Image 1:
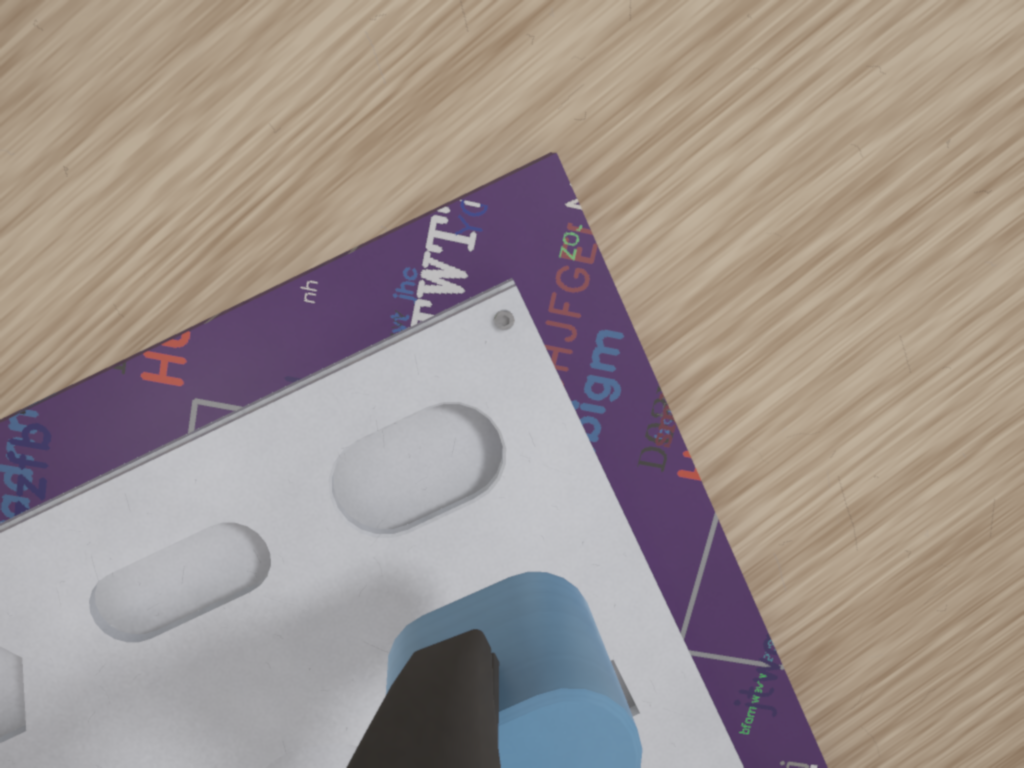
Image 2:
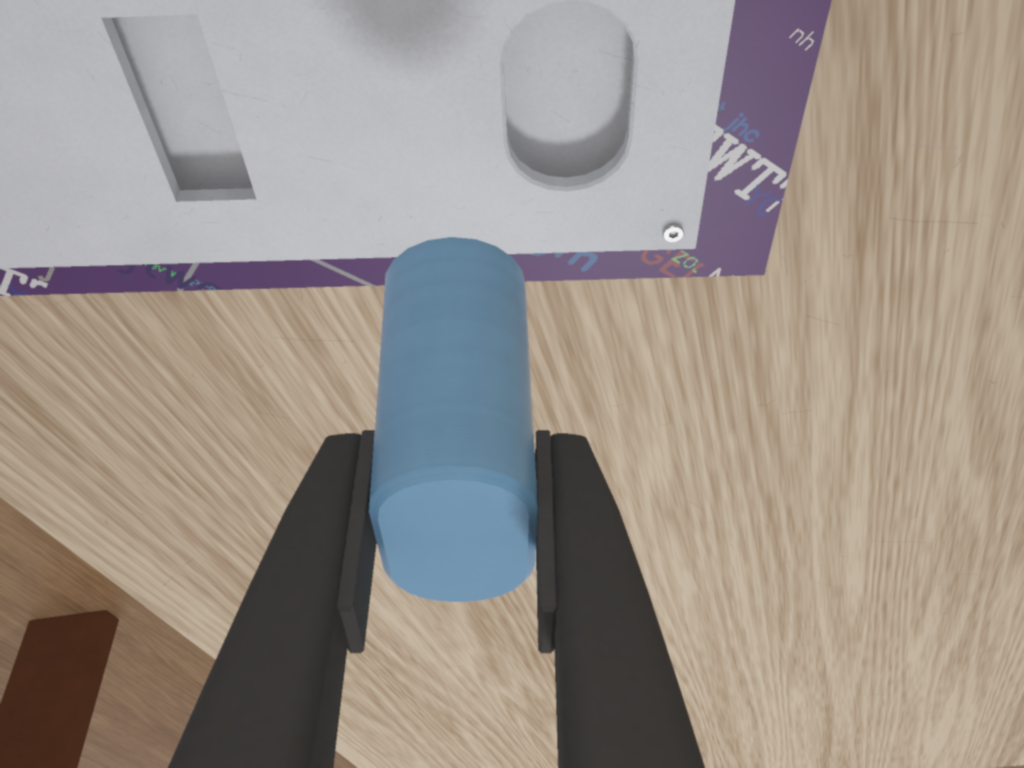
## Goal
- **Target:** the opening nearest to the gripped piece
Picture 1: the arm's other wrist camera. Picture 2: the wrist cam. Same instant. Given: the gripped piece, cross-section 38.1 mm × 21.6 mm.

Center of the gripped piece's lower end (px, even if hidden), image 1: x=490, y=643
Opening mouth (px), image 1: x=417, y=471
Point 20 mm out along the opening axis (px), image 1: x=415, y=504
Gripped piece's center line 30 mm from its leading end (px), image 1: x=504, y=741
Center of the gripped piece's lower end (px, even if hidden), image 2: x=457, y=317
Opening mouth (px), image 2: x=568, y=104
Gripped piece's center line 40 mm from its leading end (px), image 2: x=456, y=540
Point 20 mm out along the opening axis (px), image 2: x=573, y=171
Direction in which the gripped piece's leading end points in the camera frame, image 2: [-0.03, -0.80, 0.60]
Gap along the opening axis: 48.7 mm
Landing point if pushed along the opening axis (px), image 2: x=466, y=133
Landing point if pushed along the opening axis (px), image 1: x=479, y=532
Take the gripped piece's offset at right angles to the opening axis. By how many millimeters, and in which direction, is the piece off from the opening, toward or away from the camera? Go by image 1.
15.4 mm away from the camera
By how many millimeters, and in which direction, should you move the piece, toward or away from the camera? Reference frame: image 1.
15.4 mm toward the camera
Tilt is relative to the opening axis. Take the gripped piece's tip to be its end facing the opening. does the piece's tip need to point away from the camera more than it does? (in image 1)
no
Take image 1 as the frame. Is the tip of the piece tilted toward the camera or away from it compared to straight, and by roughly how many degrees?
Away from the camera, 2.4°
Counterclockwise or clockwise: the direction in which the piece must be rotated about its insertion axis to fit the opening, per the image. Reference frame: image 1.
counterclockwise
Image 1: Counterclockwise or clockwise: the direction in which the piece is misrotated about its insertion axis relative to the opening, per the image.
clockwise
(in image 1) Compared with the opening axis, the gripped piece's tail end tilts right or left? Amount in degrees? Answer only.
Right, 1.3 degrees
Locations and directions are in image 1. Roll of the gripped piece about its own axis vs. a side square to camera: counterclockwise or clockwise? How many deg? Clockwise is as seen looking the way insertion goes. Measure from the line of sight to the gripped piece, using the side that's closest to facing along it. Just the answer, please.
Counterclockwise, 15.8 degrees
